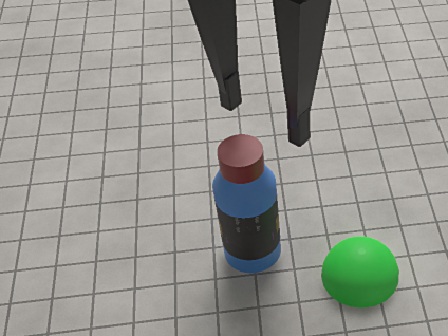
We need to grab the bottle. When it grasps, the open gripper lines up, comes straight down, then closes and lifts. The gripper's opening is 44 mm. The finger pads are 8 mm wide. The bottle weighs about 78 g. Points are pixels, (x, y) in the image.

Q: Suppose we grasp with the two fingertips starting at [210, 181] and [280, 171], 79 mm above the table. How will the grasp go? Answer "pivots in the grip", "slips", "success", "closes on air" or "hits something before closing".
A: success
